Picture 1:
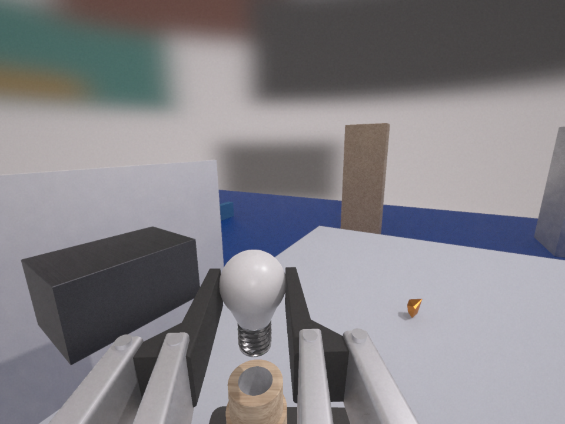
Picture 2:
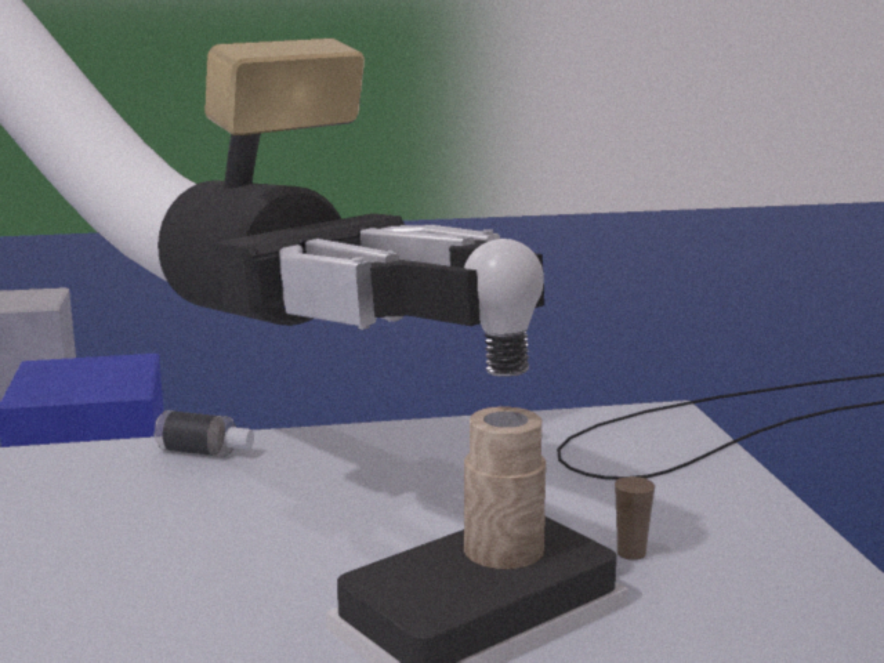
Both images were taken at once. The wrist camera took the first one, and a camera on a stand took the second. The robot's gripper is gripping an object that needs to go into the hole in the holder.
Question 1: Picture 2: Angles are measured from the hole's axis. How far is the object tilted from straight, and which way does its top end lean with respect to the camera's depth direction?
2.8 degrees, top end away from the camera
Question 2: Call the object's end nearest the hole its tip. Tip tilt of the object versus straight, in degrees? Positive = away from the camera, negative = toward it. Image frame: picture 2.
-2.8°
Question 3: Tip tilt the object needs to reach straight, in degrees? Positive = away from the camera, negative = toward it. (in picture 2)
+2.8°
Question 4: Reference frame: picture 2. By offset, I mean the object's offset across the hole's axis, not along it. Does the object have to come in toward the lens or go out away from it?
out
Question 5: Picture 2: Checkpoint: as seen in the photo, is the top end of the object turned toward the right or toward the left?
left
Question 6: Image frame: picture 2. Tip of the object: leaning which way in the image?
Right
